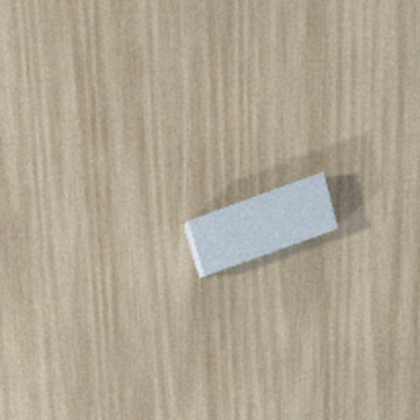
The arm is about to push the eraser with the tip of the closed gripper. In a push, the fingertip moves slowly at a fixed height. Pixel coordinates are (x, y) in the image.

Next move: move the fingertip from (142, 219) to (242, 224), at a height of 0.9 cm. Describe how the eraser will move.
It slides along with almost no turn.
